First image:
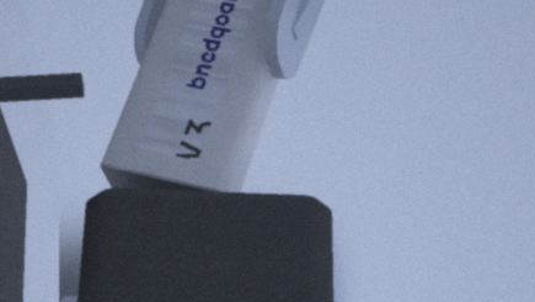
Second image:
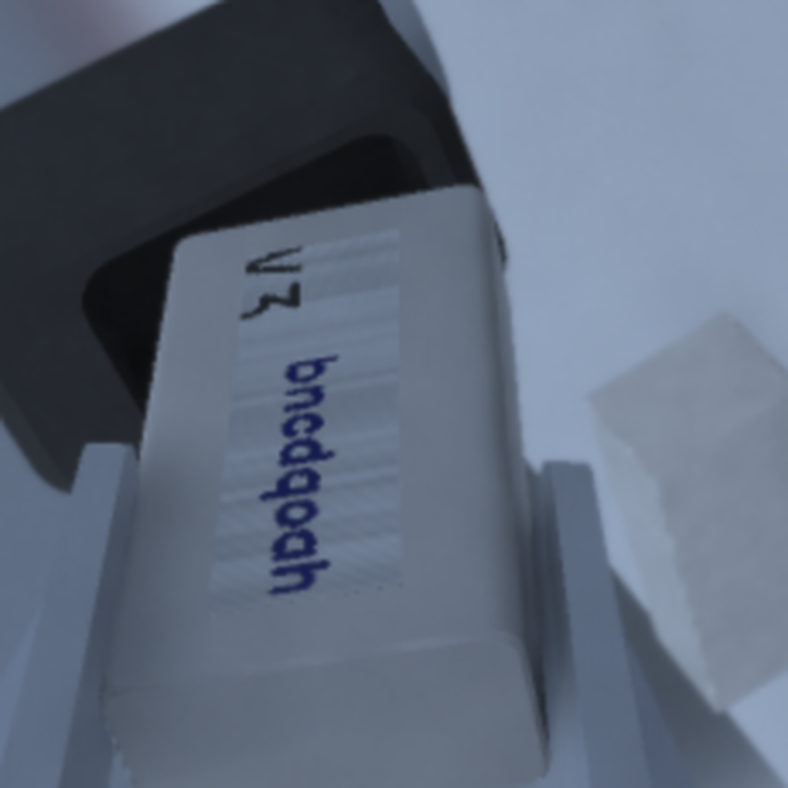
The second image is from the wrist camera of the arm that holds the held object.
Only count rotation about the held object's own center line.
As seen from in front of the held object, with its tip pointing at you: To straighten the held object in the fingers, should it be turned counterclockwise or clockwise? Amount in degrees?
counterclockwise, 15°
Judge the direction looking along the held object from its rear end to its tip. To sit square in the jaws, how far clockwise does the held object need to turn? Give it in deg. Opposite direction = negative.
15
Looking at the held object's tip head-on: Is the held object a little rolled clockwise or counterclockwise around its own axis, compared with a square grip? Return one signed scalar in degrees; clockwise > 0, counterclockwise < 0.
15
